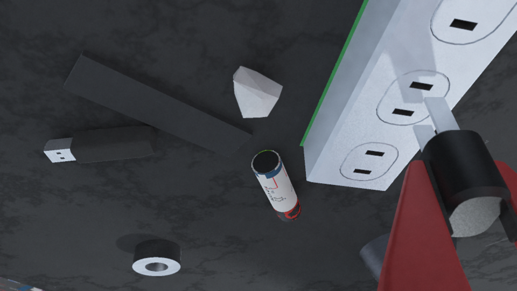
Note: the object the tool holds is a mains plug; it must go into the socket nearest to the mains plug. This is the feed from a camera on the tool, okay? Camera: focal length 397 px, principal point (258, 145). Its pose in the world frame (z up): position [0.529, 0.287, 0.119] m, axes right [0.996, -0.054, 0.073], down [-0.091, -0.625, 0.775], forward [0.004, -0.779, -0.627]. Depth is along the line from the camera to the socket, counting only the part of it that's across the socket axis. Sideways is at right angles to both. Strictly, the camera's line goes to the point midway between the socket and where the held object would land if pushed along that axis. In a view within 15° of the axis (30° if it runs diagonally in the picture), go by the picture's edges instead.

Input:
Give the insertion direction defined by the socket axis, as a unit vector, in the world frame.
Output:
[0.07, -0.02, -1.00]
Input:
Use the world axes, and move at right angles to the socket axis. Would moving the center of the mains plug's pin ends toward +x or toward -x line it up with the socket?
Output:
-x
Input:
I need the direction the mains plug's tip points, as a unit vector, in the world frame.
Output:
[0.06, -0.07, -1.00]
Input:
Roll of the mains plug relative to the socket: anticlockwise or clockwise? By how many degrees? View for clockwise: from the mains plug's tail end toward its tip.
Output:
anticlockwise, 12°
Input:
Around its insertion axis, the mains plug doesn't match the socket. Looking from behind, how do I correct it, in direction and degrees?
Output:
Clockwise by 12°
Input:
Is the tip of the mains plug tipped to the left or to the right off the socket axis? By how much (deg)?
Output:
left, 2°
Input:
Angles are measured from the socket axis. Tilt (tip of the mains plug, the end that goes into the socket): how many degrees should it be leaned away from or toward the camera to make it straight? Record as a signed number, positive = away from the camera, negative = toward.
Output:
-2°
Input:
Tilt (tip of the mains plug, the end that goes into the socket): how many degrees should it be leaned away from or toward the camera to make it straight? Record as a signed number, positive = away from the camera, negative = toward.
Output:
-2°
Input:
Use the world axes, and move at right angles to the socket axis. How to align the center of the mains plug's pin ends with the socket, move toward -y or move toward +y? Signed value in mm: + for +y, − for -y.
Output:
+1
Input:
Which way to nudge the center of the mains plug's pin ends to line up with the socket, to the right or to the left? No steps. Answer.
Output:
left
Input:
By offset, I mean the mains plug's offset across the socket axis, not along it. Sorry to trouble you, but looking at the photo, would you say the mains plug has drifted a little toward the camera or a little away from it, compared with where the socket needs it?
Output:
away
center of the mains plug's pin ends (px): (427, 112)
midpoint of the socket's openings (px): (411, 99)
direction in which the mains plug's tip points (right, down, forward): [0.00, -0.74, 0.68]
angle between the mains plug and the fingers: 2°
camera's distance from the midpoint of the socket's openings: 14.8 cm
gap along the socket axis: 5 mm
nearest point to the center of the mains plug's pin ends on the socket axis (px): (415, 109)
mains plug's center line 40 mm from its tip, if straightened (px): (466, 216)
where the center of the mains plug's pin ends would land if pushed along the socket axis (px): (423, 102)
